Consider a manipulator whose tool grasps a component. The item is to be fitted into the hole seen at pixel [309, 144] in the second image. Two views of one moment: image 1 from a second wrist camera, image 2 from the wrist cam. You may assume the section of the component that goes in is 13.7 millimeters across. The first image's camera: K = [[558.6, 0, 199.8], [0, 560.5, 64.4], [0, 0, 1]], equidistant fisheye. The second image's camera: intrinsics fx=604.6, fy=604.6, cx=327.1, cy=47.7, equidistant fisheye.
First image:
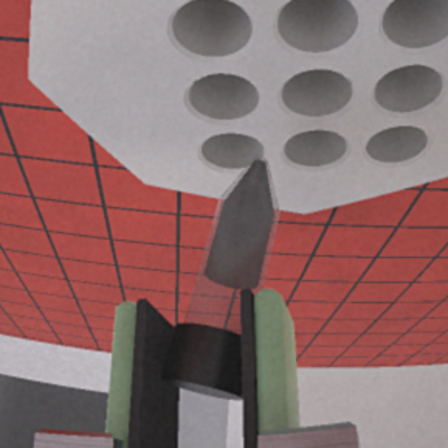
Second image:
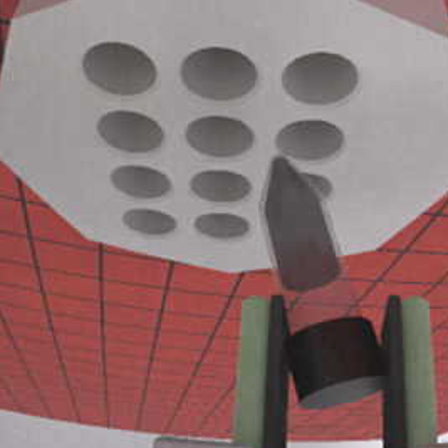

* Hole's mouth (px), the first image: (223, 100)
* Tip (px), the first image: (260, 160)
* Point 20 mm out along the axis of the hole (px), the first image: (218, 173)
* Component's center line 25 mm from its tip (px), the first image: (236, 259)
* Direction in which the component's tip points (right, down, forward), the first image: [0.26, -0.75, 0.61]
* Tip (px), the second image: (278, 157)
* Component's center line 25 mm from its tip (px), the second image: (305, 256)
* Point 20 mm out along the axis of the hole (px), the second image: (313, 215)
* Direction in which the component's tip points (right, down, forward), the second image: [-0.26, -0.65, 0.71]
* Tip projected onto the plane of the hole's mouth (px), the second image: (278, 119)
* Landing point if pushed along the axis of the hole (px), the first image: (261, 123)
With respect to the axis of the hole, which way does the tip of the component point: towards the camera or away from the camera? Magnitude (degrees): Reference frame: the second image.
1.7° away
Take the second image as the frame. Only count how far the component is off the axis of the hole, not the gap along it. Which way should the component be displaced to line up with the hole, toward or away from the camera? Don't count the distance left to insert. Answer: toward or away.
away
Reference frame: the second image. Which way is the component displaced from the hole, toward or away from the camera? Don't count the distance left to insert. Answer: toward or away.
toward
